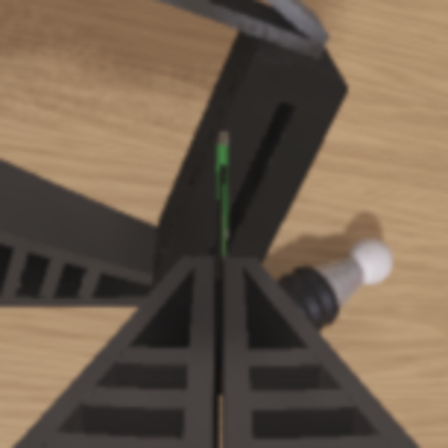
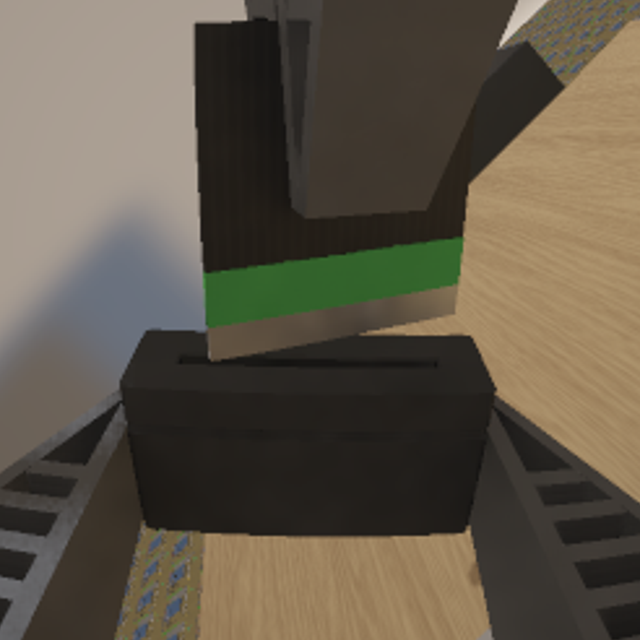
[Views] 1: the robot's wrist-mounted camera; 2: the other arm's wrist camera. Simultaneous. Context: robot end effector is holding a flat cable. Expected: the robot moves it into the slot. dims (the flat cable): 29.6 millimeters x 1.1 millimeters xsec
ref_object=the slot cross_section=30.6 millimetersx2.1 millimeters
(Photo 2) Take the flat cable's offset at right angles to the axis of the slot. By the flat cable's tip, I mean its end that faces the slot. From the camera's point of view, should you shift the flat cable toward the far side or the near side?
The far side
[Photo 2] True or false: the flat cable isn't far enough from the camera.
True
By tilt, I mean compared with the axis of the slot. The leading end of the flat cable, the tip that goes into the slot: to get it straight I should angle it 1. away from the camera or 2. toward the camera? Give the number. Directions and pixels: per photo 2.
2
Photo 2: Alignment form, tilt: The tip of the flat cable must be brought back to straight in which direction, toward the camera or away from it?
The tip must be brought back 3° toward the camera.
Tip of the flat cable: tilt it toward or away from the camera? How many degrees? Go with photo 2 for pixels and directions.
Toward, 3°
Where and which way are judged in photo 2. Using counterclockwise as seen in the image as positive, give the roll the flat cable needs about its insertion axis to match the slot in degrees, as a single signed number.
-21
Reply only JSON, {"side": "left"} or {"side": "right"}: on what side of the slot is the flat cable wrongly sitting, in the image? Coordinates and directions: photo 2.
{"side": "right"}
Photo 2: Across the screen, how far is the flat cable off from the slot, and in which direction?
3.5 mm to the right
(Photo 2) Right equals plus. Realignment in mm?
-3.5 mm
